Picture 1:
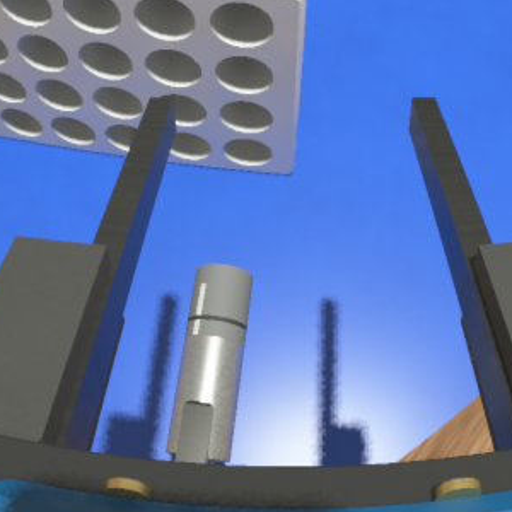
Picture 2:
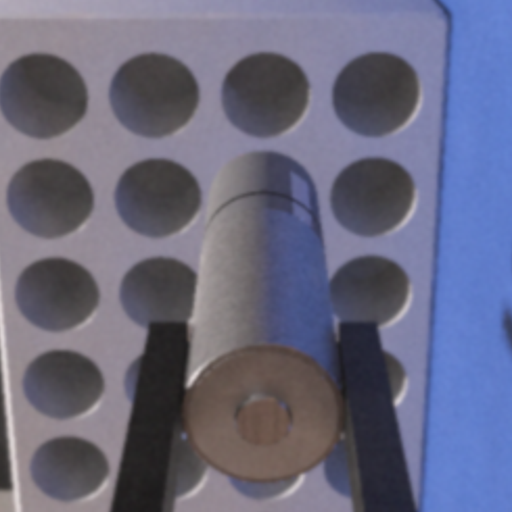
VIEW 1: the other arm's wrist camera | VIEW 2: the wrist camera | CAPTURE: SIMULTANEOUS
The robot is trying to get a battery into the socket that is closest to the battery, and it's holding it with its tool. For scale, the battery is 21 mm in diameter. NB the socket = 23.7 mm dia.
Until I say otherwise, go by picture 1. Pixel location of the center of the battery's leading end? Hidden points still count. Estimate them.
(224, 274)

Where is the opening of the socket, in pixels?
(245, 117)

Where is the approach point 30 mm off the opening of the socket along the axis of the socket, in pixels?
(236, 176)

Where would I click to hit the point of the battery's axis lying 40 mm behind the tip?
(209, 376)

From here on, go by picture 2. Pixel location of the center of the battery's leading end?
(263, 200)

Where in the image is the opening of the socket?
(265, 95)

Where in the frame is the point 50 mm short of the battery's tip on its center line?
(263, 335)

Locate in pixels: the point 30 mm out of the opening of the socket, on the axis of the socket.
(268, 133)

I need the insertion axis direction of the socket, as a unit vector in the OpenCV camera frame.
[-0.01, -0.32, 0.95]

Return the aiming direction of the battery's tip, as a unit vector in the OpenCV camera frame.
[0.00, -0.32, 0.95]

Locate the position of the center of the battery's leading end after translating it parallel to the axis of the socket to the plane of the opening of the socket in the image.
(259, 90)

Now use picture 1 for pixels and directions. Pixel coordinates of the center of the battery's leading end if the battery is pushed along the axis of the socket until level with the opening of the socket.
(249, 115)

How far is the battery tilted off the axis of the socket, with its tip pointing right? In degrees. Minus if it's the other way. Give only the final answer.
0.1

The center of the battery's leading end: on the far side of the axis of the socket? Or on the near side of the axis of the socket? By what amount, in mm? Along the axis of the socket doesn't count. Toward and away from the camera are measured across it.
Near side, 2 mm

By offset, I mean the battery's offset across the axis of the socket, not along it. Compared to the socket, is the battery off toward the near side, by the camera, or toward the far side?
Toward the near side, 2 mm.
